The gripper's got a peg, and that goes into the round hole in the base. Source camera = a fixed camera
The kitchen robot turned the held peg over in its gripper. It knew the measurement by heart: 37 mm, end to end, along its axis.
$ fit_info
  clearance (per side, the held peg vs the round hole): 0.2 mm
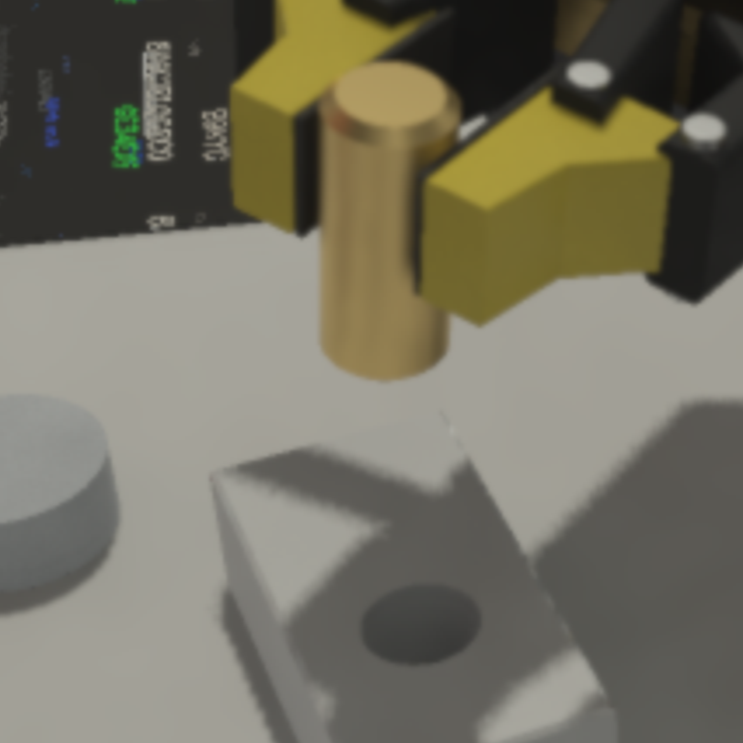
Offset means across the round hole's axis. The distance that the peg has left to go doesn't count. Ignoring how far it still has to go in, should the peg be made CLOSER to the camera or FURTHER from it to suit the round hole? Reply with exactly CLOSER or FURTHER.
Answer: FURTHER
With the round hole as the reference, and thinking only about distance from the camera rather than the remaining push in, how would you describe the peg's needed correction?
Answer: Further from the camera
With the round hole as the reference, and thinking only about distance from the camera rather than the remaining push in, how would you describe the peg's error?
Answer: Closer to the camera than the target
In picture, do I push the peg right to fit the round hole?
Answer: Yes
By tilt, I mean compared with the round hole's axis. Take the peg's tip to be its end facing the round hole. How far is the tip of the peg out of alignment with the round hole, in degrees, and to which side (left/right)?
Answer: 5.5 degrees, left
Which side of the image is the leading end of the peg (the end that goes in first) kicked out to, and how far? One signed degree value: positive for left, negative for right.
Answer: 5.5°
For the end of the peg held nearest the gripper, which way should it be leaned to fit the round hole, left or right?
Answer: left
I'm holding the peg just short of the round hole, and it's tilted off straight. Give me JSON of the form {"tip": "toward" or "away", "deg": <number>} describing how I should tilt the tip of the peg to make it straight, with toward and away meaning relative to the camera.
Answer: {"tip": "toward", "deg": 5.2}
